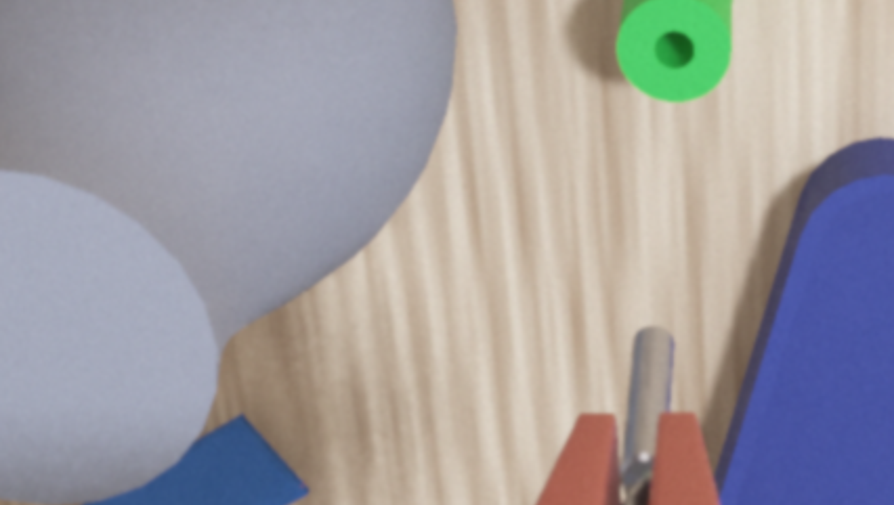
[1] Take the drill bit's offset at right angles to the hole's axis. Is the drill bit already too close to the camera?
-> No

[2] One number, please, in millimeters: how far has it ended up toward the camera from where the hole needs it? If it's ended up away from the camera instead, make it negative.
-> -1.9 mm

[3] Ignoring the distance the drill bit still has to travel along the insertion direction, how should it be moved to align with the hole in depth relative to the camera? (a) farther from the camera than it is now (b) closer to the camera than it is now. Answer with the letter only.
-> b
